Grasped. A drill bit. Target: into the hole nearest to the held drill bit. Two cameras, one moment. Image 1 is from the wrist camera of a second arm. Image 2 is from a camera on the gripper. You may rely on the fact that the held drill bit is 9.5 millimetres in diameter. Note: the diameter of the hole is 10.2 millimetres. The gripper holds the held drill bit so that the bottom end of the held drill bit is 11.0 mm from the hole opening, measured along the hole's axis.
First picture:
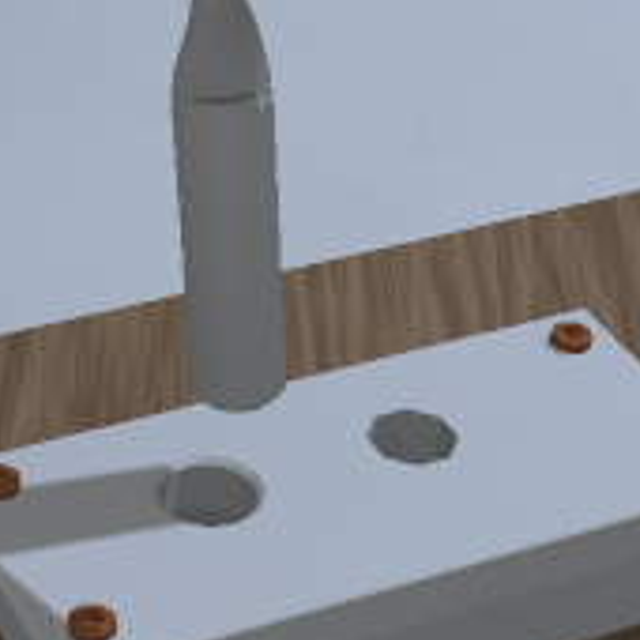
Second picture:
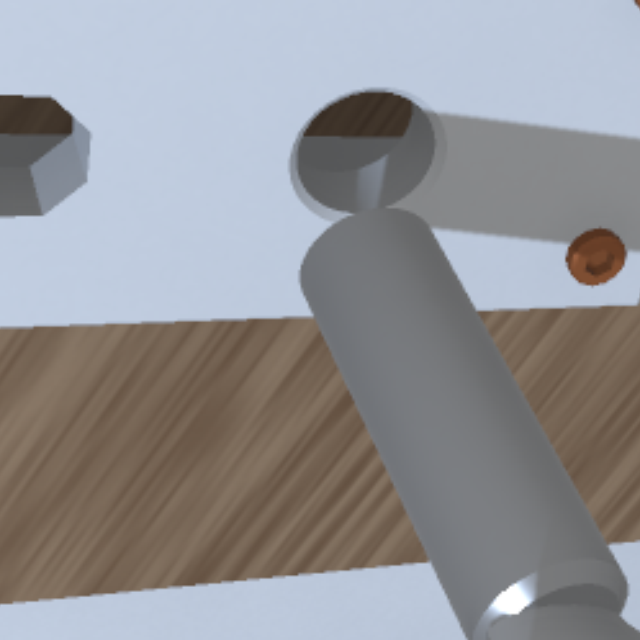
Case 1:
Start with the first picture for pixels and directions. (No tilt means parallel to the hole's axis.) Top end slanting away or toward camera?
away
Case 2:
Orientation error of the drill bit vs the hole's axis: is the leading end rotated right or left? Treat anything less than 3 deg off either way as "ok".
Right
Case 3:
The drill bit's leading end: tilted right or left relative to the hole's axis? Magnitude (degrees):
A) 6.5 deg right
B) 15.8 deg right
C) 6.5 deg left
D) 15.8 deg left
A
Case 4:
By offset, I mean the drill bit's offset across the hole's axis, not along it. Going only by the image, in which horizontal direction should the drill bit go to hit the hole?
Leftward
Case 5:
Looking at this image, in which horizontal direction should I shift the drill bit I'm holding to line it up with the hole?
To the left.
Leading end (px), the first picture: (239, 391)
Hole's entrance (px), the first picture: (208, 490)
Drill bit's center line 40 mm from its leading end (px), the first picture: (217, 20)
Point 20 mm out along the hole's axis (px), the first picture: (219, 328)
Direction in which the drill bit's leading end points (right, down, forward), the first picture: [0.04, 0.81, 0.59]
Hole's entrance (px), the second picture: (369, 158)
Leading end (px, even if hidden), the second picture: (364, 254)
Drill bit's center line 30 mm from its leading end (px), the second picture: (534, 585)
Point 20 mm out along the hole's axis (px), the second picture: (452, 319)
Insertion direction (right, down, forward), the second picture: [-0.39, -0.58, 0.72]
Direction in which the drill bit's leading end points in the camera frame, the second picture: [-0.43, -0.64, 0.63]
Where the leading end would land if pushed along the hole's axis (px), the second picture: (323, 169)
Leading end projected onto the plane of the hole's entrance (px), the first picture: (233, 477)
